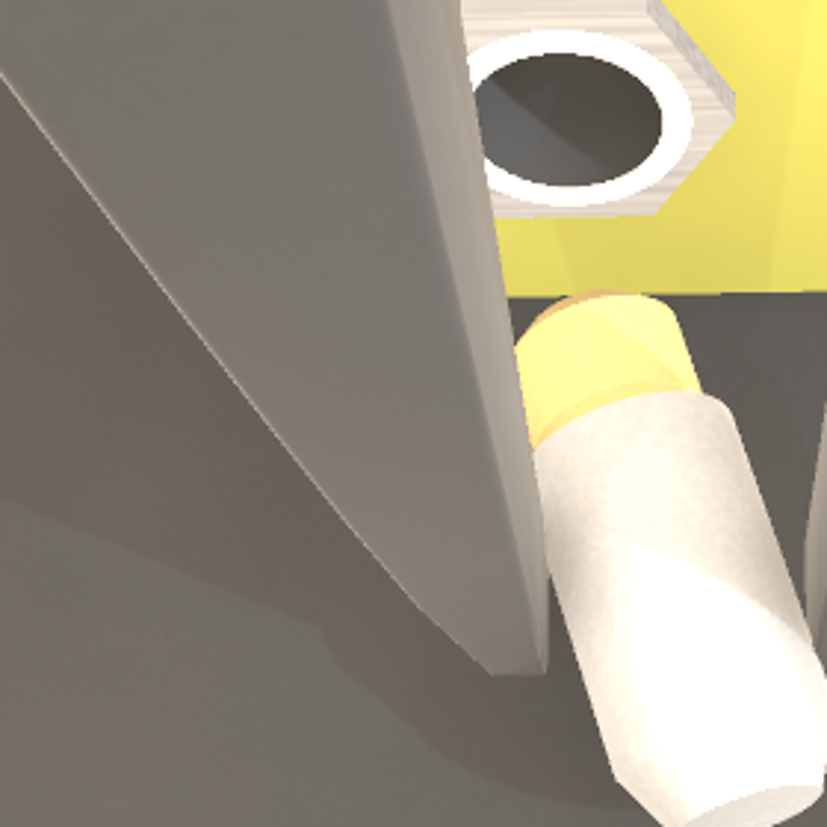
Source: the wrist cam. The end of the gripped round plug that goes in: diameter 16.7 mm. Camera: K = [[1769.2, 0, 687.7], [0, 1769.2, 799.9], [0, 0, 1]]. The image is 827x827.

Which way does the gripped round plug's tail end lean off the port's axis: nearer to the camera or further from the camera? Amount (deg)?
further, 1°

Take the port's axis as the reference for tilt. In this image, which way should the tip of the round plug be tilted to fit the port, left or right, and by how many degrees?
Right, 16 degrees

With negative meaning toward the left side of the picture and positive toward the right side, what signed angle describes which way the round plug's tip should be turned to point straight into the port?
+16°

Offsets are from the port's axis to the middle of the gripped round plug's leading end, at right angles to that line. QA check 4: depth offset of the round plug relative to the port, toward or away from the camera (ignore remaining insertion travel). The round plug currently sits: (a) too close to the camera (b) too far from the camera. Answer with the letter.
b

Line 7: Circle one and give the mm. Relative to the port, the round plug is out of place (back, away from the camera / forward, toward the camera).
Back, away from the camera, 17.5 mm
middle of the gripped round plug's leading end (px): [585, 326]
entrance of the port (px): [564, 123]
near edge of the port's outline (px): [564, 52]
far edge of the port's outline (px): [565, 187]
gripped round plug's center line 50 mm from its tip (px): [747, 809]
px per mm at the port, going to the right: 11.5
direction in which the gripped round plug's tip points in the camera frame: [-0.30, -0.92, 0.27]
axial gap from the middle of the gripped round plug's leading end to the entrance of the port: 8.8 mm
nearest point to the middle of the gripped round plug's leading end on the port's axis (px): [564, 208]
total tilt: 17°
